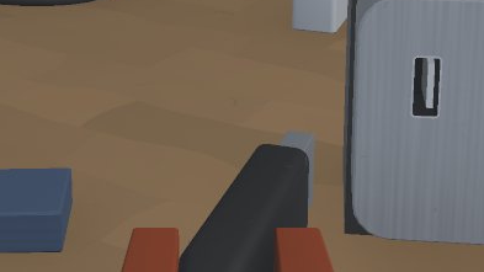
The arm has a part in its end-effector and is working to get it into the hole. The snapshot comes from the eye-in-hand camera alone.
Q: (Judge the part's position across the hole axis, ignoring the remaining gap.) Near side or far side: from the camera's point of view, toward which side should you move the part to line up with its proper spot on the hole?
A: Far side

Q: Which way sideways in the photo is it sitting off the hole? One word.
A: left

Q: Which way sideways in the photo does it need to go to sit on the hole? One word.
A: right

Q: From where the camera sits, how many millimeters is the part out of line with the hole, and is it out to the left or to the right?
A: 23.6 mm, to the left

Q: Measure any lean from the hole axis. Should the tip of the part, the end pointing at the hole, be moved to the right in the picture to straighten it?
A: No

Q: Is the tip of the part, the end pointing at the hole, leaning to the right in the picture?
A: Yes

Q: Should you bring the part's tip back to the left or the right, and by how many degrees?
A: The left, 12°

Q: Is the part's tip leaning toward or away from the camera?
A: It's leaning away from the camera.

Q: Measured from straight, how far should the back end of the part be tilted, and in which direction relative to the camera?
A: 2°, away from the camera

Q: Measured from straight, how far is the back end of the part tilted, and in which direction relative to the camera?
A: 2°, toward the camera
